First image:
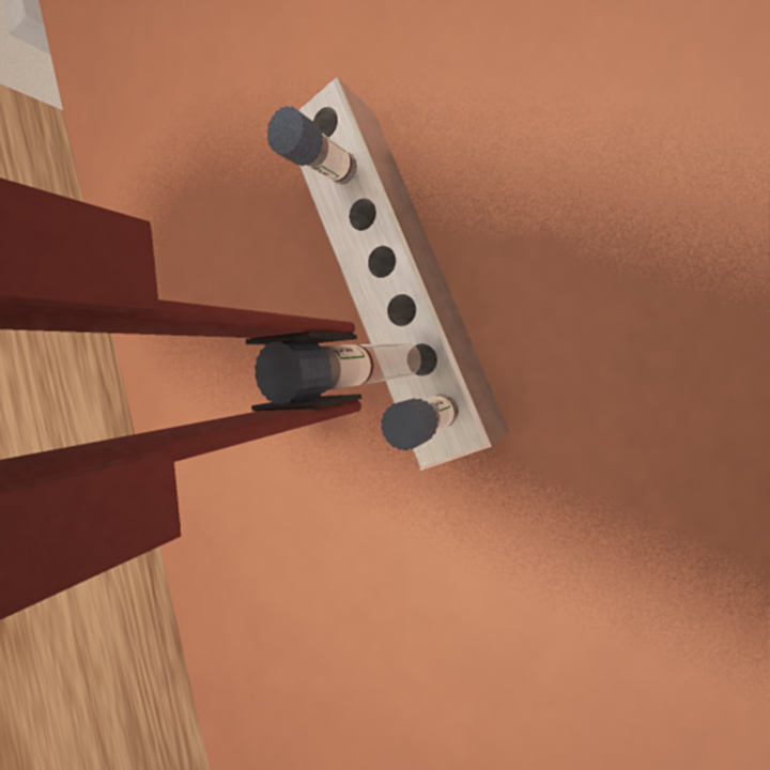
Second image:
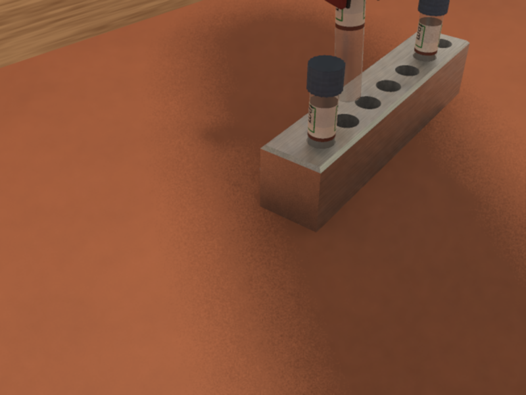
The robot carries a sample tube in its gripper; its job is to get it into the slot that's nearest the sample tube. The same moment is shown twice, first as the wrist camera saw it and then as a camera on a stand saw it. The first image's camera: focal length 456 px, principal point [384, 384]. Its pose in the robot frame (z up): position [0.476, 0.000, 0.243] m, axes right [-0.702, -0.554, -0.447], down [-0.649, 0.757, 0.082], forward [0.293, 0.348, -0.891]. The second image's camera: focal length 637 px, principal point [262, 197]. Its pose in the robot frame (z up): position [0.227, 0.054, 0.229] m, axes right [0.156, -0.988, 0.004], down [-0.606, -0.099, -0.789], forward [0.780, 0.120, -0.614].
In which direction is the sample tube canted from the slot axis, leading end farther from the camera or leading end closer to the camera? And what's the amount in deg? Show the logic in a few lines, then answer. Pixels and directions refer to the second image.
Leading end at [347, 96]
30 mm back along its center line: [349, 43]
If it were straight, that would be at [352, 44]
The difference has a component of 1.0 px farther from the camera
At about 0.82 px/mm, that's 1.0 / 0.82 = 1.2 mm
Its tail end leans asin(1.2 / 30) = 2° that way, so its leading end points closer to the camera
So: closer, 2 deg

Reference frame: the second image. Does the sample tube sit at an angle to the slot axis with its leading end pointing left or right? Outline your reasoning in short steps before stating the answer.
Leading end at [347, 96]
30 mm back along its center line: [349, 43]
If it were straight, that would be at [352, 44]
The difference has a component of 3.1 px left
At about 1.97 px/mm, that's 3.1 / 1.97 = 1.6 mm
Its tail end leans asin(1.6 / 30) = 3° that way, so its leading end points right
So: right
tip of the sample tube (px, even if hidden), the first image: [406, 359]
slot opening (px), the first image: [421, 359]
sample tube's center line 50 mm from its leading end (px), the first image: [339, 366]
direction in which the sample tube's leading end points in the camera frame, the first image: [0.51, -0.10, 0.86]
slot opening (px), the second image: [345, 120]
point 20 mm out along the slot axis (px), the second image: [348, 88]
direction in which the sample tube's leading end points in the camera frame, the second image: [0.04, 0.82, 0.57]
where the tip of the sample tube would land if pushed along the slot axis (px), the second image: [345, 119]
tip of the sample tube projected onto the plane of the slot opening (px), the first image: [419, 358]
